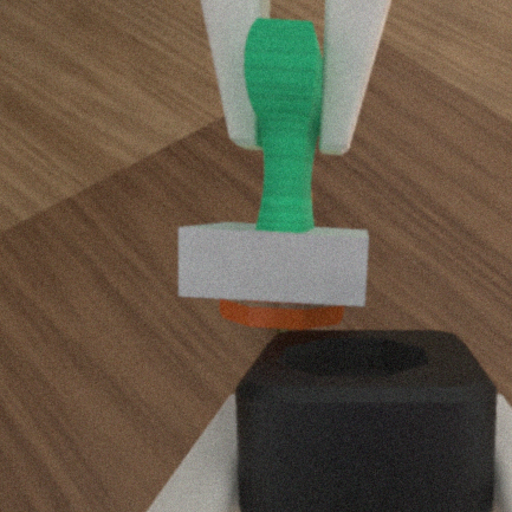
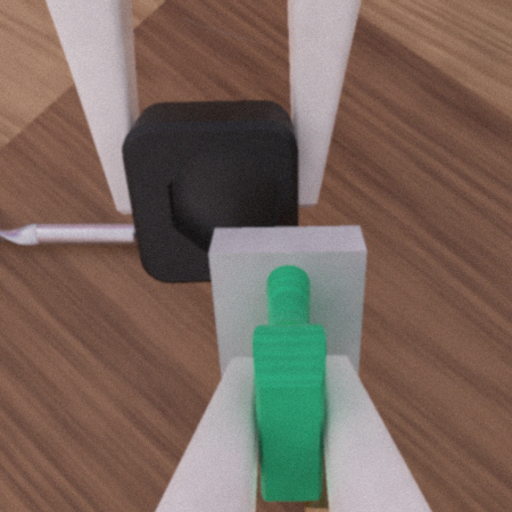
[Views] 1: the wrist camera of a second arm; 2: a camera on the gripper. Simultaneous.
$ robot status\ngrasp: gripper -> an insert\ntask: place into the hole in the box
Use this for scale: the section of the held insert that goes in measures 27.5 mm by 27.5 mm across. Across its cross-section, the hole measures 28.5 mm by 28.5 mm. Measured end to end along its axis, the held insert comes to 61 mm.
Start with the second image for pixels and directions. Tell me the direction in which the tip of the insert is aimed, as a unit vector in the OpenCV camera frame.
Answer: [-0.01, -0.52, 0.85]

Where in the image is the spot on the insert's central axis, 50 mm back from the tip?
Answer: (290, 406)

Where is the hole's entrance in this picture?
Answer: (223, 205)

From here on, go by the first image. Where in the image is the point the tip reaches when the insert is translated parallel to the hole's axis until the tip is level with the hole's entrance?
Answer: (284, 330)

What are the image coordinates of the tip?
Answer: (284, 316)

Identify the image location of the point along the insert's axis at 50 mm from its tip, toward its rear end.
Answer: (292, 94)

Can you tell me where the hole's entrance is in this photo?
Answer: (354, 355)

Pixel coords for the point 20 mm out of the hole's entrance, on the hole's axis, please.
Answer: (353, 253)

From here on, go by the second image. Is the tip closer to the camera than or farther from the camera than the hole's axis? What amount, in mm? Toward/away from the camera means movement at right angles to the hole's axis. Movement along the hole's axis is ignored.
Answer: farther, 22 mm

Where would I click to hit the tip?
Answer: (288, 279)

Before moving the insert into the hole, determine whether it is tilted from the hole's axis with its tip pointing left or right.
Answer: right

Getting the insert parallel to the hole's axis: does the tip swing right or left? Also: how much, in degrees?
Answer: left, 3 degrees

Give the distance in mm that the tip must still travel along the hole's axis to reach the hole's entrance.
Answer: 3 mm

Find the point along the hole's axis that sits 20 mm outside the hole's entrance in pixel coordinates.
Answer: (220, 239)

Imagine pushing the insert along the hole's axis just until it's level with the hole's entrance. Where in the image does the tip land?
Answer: (287, 273)

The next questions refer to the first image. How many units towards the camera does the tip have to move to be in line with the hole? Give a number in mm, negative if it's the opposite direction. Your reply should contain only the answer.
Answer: +23

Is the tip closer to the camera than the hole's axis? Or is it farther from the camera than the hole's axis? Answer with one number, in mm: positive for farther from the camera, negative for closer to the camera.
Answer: +23

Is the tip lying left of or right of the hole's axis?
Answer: left

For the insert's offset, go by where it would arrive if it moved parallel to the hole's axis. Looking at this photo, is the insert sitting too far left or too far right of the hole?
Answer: It's sitting too far left.
